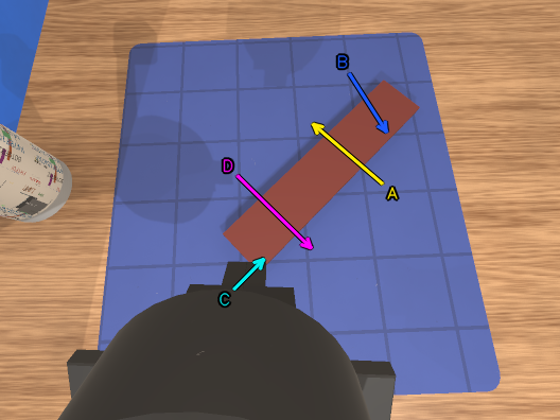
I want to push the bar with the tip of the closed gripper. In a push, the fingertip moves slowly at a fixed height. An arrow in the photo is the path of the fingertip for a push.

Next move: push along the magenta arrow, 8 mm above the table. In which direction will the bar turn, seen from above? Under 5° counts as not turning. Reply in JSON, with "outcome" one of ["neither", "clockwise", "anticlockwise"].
{"outcome": "anticlockwise"}
